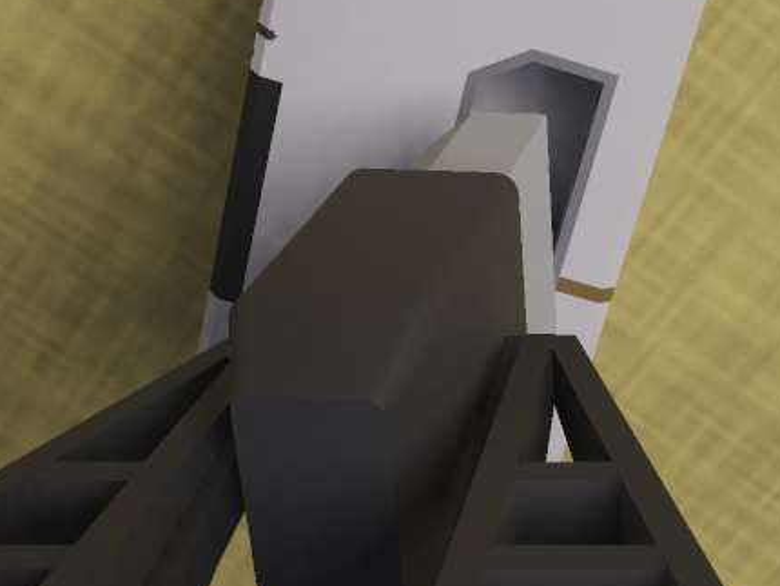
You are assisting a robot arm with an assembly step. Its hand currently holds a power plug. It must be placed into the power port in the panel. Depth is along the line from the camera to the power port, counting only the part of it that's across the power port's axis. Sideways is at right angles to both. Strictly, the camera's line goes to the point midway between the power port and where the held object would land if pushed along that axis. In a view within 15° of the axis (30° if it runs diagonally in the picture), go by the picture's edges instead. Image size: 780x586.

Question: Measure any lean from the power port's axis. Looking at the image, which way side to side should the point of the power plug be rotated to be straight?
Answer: Left

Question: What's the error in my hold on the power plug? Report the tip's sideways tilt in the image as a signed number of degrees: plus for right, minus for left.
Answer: 5°

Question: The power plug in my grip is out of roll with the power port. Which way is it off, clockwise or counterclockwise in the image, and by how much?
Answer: Counterclockwise, by 18°.
